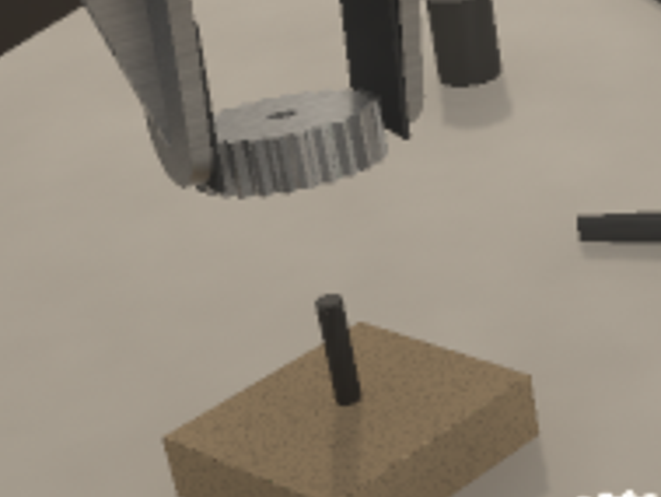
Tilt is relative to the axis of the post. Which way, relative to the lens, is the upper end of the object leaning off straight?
Away from the lens
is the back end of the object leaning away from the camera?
yes
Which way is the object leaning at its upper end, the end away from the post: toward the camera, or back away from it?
Back away from it
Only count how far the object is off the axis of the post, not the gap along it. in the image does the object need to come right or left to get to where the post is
right
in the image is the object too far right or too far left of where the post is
too far left
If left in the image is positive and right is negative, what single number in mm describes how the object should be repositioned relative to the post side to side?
-1.7 mm
